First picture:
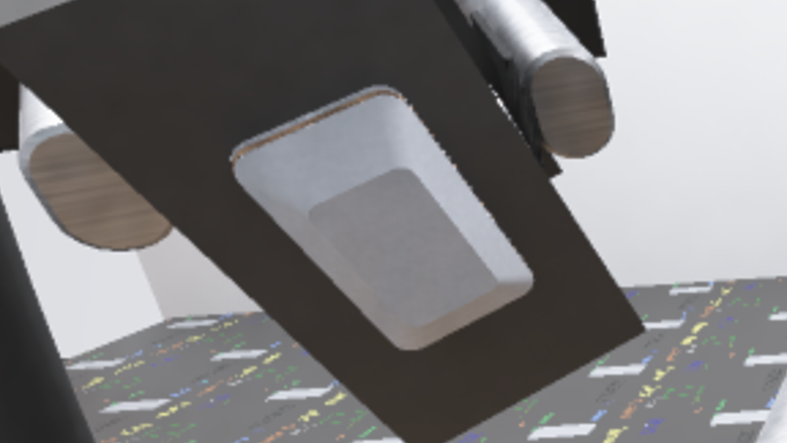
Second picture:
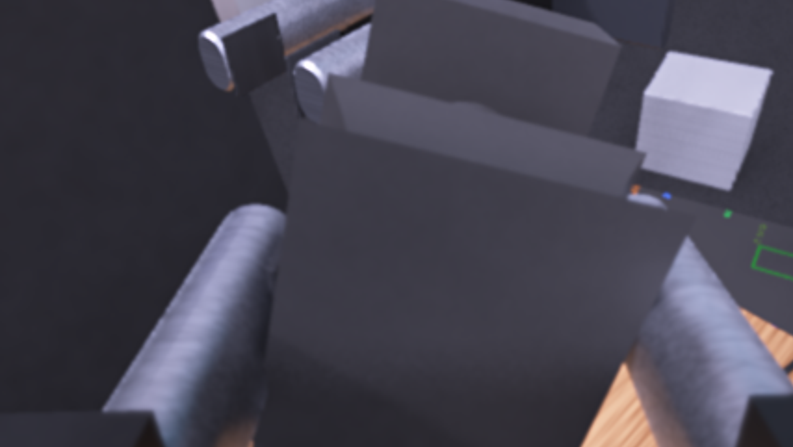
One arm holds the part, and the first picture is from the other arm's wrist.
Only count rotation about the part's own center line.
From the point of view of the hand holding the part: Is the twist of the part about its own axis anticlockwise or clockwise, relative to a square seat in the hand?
Clockwise
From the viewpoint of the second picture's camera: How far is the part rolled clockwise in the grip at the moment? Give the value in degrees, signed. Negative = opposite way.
16
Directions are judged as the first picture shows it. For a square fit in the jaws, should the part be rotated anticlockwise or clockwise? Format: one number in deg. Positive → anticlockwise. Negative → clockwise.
-16
